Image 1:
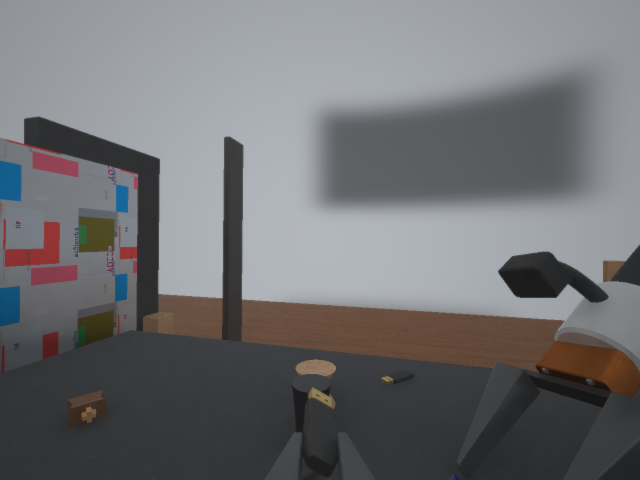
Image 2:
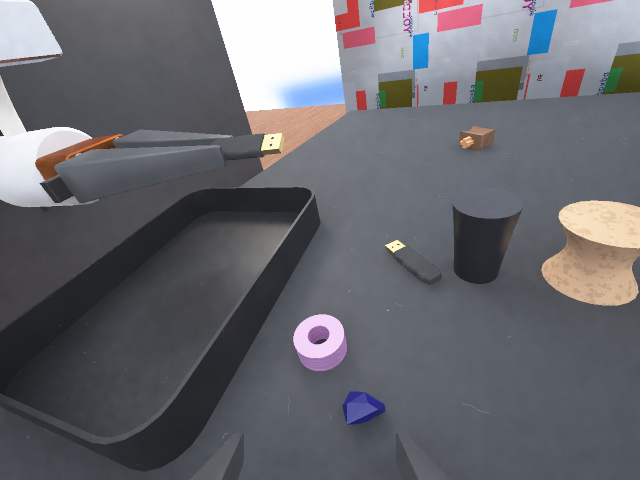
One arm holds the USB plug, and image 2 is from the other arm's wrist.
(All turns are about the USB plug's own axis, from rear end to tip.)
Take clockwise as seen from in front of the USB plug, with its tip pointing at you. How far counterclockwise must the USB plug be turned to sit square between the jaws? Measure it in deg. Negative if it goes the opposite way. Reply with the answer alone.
-30
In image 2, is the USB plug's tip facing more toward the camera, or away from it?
toward
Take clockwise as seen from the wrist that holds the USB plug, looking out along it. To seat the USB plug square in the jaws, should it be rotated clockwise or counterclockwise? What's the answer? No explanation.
counterclockwise
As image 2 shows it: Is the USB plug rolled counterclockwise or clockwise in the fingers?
counterclockwise
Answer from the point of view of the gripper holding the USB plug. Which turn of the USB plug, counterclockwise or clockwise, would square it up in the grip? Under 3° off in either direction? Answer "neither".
counterclockwise
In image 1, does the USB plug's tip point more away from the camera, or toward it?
away
